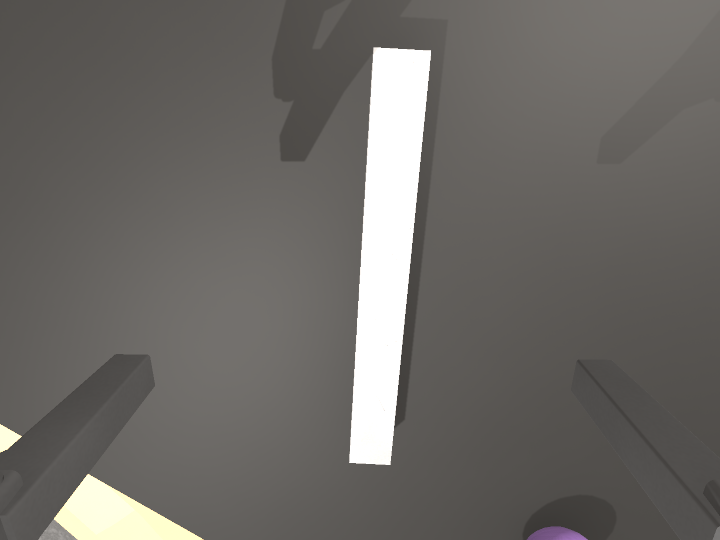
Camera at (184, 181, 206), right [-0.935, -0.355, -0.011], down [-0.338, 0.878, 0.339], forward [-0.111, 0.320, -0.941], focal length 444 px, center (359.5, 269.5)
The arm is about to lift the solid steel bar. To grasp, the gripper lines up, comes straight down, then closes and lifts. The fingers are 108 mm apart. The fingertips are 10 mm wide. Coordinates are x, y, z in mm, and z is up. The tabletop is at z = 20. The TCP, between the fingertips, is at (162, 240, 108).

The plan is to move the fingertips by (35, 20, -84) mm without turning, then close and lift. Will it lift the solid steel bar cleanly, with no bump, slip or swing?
No

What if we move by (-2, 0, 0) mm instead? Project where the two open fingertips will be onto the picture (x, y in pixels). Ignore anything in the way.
(159, 373) and (579, 378)

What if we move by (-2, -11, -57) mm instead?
(233, 264) and (524, 266)
